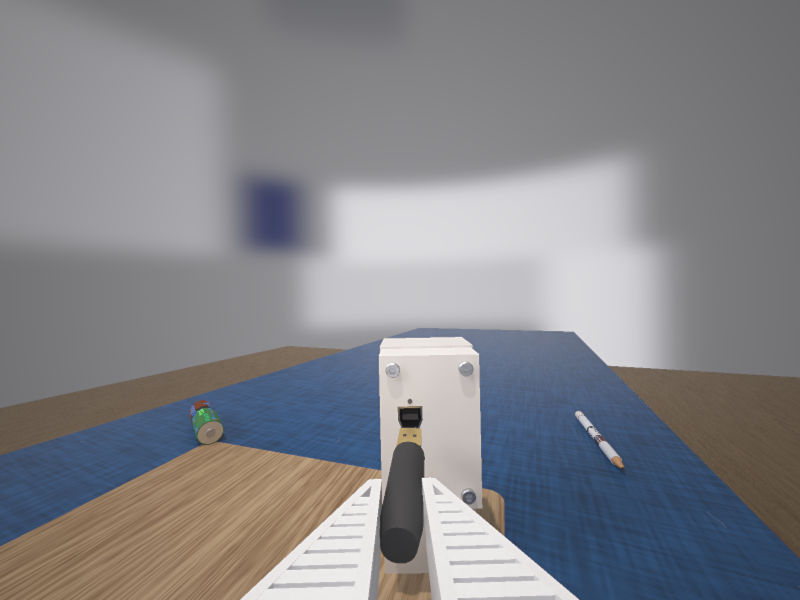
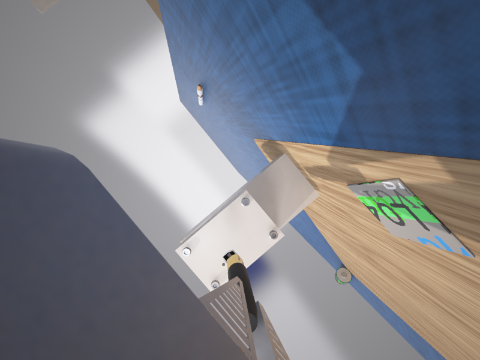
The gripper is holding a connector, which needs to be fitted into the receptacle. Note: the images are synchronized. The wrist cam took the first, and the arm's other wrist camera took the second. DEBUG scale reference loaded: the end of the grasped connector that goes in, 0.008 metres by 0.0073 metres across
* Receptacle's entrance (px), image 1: [410, 417]
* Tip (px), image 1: [410, 437]
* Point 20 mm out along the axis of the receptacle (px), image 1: [411, 441]
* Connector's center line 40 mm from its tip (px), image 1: [401, 521]
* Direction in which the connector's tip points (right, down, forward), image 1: [0.09, -0.04, 0.99]
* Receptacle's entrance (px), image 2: [231, 257]
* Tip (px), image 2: [235, 260]
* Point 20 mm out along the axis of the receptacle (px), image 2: [230, 273]
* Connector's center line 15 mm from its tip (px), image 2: [237, 274]
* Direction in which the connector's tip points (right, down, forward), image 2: [-0.11, -0.04, 0.99]
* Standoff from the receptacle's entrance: 9.2 mm
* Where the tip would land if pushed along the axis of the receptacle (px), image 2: [235, 254]
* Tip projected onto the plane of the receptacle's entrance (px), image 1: [410, 426]
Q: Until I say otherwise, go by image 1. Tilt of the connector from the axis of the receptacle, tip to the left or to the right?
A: Right
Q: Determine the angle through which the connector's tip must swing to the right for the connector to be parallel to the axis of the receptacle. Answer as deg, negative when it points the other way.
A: -4
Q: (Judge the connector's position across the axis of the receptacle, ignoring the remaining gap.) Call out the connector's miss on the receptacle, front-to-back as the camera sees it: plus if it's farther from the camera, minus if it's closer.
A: +3.6 mm
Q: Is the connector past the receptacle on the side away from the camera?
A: Yes
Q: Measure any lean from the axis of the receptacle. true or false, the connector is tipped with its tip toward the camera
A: true
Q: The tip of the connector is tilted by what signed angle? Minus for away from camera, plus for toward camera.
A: +2°
